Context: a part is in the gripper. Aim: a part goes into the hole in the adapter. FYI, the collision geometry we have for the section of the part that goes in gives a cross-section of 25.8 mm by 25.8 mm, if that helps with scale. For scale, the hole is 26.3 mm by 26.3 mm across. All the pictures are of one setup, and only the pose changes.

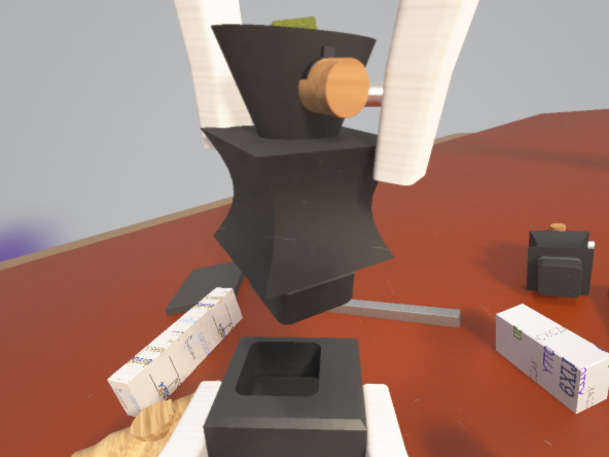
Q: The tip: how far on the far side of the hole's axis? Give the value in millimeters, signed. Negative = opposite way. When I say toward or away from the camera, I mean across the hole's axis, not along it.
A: 2.0

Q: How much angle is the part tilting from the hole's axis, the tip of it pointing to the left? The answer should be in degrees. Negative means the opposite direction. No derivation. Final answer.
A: 2

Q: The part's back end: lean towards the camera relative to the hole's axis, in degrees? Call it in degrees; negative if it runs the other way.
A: 6

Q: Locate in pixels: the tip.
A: (299, 292)

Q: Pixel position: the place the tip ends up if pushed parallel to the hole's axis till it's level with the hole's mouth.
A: (302, 360)

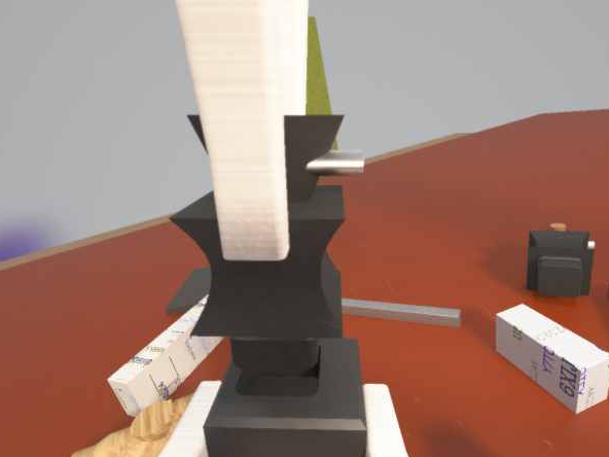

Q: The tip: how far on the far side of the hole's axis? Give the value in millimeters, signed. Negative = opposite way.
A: 0.0

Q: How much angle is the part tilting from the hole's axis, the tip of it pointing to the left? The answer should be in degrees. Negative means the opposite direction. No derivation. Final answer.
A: 0

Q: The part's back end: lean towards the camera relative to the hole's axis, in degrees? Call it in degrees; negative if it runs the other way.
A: 0

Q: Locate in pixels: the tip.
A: (280, 342)

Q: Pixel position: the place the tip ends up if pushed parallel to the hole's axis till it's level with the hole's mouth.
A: (281, 366)

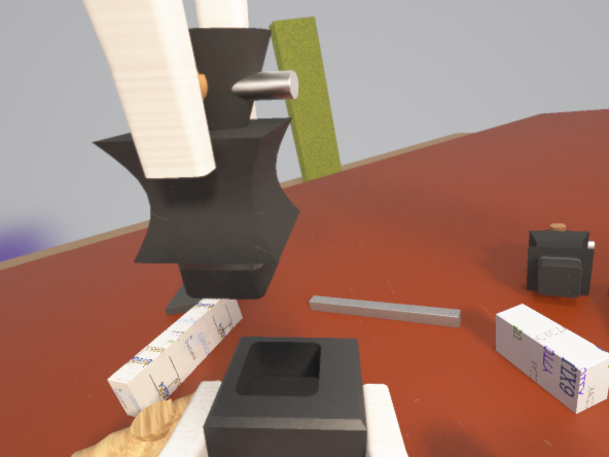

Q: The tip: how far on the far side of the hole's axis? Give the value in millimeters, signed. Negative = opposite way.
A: 13.7

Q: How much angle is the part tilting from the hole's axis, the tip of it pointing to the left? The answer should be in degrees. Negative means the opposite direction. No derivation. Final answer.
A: -3

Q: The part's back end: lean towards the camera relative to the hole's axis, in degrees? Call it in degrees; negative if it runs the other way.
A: 5

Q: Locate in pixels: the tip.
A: (236, 277)

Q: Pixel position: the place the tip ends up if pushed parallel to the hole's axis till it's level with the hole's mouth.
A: (244, 346)

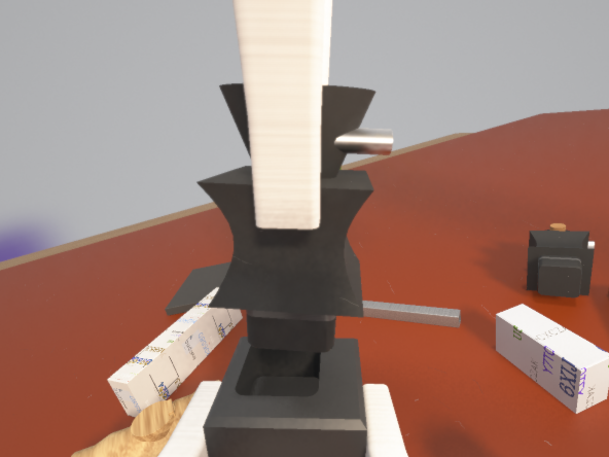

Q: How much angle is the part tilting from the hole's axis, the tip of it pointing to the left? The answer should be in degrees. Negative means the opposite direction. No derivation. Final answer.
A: 2

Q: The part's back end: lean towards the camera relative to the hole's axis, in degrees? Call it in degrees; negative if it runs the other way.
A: -2

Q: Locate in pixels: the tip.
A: (295, 327)

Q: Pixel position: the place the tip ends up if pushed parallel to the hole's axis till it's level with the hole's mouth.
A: (297, 365)

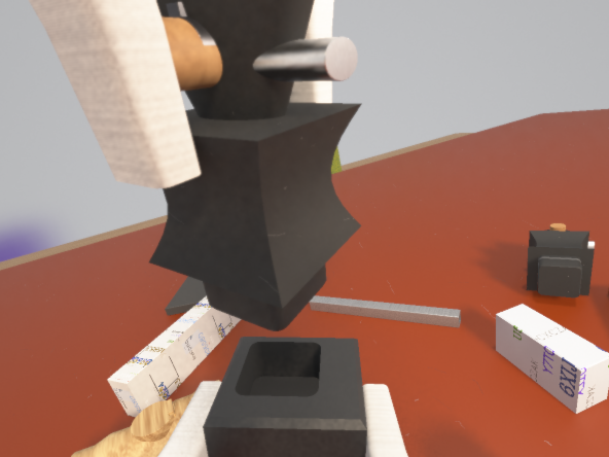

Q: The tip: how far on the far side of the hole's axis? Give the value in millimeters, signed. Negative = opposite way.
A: -6.4

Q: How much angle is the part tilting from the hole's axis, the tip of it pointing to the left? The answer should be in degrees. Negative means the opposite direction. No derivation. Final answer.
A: -4

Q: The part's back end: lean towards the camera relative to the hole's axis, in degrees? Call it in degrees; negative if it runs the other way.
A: 8

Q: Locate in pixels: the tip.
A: (270, 293)

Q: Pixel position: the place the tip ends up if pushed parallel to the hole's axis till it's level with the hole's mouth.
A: (276, 380)

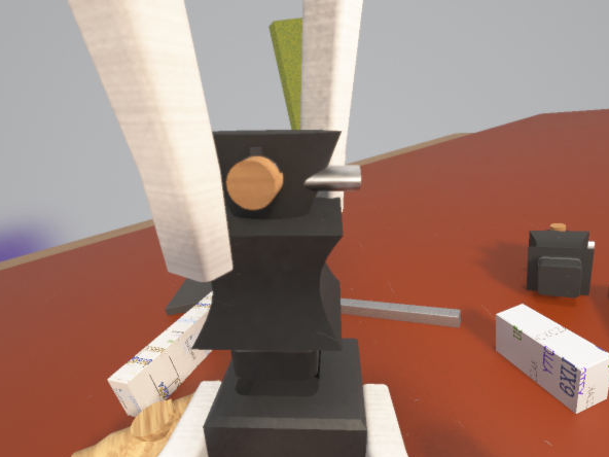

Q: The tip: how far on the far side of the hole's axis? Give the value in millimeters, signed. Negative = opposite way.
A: 0.0

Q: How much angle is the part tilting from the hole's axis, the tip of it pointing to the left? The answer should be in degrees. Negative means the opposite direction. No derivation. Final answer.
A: -1

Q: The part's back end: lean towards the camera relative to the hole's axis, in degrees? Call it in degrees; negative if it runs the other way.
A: 0

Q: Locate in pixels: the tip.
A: (280, 353)

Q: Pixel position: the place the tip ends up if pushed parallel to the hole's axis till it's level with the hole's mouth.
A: (281, 366)

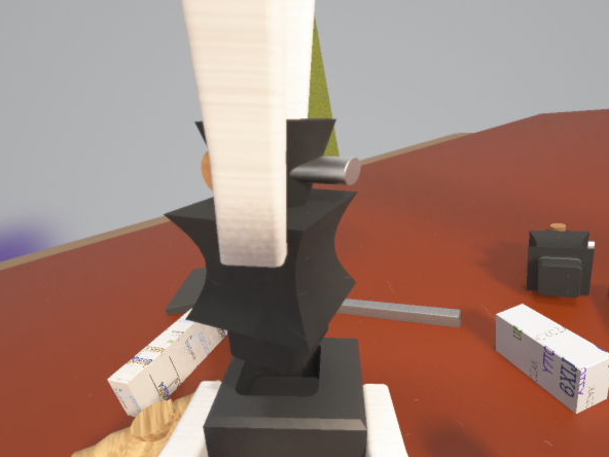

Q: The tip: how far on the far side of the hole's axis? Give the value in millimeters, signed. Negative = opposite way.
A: 2.1

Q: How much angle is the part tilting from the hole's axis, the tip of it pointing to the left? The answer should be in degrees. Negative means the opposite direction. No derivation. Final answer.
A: -1

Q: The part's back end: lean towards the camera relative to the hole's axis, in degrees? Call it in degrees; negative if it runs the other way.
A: 0

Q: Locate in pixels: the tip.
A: (281, 342)

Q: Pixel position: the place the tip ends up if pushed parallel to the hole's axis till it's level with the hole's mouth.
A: (283, 361)

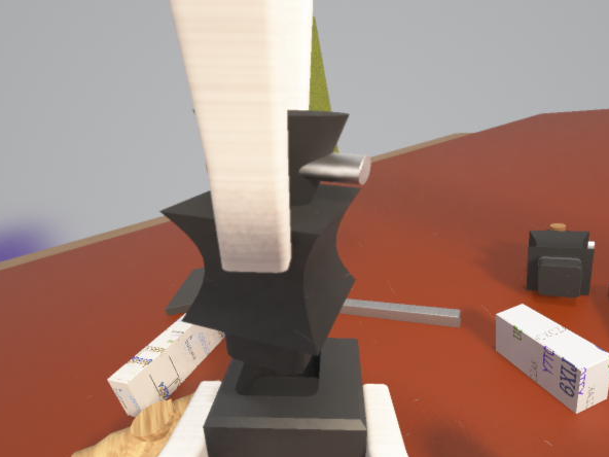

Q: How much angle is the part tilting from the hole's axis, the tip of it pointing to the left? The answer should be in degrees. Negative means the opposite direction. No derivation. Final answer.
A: 1

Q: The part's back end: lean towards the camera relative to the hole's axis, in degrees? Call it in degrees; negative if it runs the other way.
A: 4

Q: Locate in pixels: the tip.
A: (279, 340)

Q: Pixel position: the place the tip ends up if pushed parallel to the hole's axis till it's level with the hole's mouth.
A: (281, 366)
